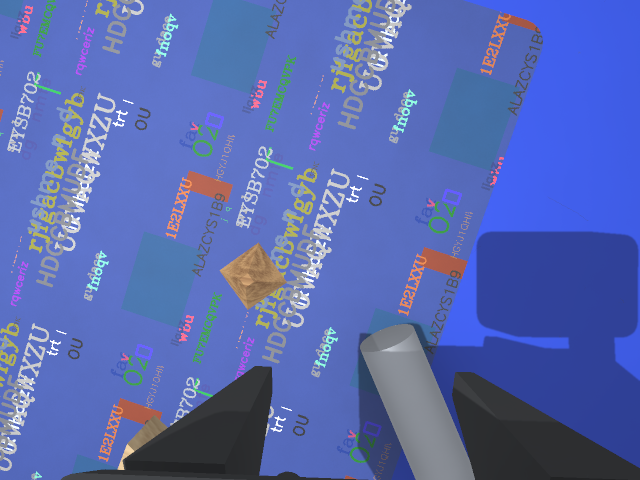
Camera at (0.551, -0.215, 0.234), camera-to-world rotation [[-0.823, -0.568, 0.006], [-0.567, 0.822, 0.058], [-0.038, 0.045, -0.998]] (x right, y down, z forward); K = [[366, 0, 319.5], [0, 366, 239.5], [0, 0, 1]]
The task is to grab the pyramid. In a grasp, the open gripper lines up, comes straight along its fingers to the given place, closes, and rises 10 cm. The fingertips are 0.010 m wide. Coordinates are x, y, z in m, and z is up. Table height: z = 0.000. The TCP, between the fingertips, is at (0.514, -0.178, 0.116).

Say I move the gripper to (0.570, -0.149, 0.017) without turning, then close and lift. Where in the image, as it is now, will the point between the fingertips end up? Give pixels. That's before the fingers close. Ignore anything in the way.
(246, 294)

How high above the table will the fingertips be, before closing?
0.017 m

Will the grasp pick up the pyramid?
No

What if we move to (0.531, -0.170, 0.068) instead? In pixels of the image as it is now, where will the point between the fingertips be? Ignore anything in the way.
(313, 328)

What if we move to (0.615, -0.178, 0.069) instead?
(172, 210)
